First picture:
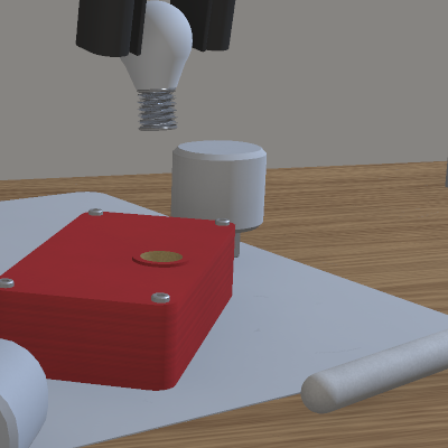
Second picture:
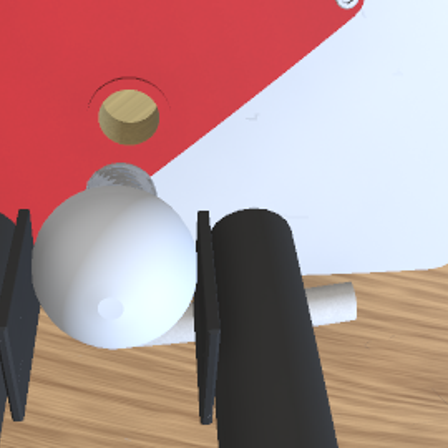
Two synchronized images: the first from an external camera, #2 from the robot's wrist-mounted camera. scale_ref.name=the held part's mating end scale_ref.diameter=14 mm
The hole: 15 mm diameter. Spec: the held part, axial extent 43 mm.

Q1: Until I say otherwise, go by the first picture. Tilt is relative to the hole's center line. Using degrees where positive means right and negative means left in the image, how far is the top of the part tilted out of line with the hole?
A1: -4°
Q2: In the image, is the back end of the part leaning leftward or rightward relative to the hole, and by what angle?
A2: Leftward, 4°
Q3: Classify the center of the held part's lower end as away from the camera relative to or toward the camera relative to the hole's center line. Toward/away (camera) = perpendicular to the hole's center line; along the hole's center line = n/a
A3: Away
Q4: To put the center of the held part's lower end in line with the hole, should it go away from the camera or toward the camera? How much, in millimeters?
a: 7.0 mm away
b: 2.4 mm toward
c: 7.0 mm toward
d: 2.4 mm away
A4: b
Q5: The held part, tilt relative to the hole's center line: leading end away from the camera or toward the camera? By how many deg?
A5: Toward, 5 deg
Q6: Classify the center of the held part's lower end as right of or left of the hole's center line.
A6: Left
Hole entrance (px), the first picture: (161, 256)
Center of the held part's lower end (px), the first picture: (158, 129)
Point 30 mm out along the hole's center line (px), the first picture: (163, 172)
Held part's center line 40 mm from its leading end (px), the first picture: (152, 9)
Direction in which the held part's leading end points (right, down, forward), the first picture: [0.05, 0.97, 0.22]
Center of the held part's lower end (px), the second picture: (121, 194)
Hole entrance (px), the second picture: (129, 117)
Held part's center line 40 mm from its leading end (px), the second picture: (111, 298)
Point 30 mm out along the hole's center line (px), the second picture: (125, 174)
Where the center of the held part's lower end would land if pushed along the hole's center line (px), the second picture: (126, 105)
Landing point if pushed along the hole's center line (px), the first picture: (154, 254)
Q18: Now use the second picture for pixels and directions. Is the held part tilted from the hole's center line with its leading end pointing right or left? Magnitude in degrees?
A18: Right, 1 deg
